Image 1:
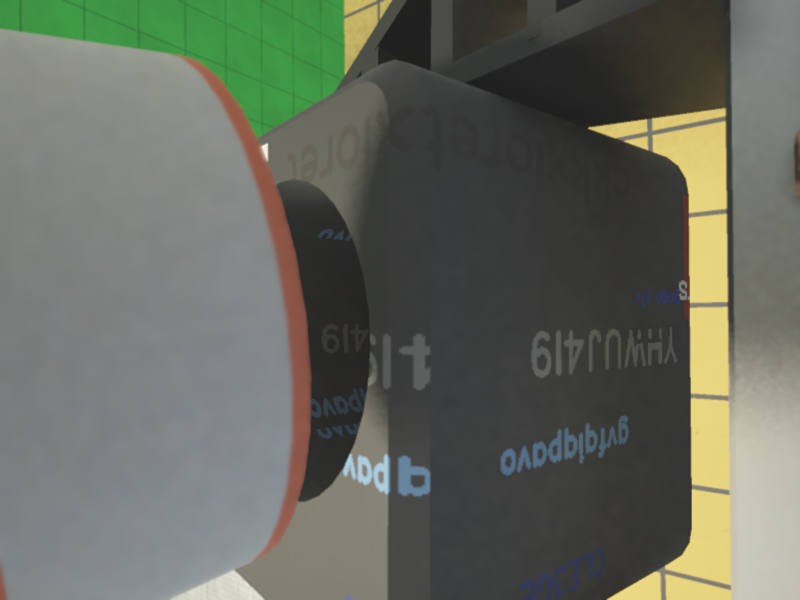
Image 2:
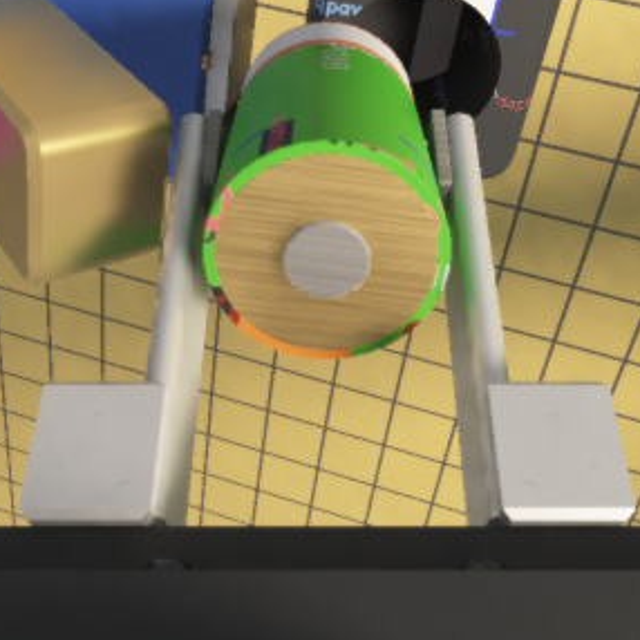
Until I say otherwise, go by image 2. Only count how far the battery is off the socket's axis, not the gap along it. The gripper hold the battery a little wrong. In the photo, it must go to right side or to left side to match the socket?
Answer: Right side
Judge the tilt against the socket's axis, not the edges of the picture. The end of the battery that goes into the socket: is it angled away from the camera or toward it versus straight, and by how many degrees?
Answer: Away from the camera, 8°
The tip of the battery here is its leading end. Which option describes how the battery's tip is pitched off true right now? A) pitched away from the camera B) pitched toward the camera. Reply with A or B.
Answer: A
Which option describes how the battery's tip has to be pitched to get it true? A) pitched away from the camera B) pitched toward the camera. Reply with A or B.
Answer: B
